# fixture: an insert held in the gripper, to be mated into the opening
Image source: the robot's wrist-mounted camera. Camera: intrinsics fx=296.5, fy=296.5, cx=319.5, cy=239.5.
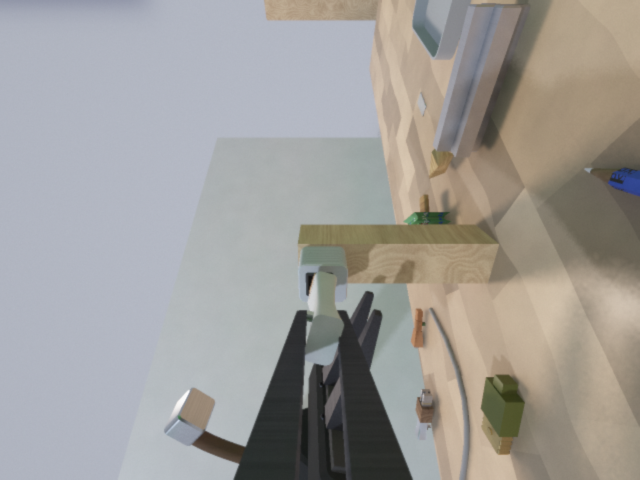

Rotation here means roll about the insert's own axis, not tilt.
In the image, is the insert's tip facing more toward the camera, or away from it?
Away
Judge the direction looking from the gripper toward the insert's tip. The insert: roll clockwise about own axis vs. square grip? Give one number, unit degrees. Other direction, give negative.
15
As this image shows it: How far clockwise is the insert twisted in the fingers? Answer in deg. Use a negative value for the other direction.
15
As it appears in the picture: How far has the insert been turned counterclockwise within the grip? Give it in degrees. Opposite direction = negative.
-15
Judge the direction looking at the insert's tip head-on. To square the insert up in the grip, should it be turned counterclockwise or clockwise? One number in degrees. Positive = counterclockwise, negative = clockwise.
-15
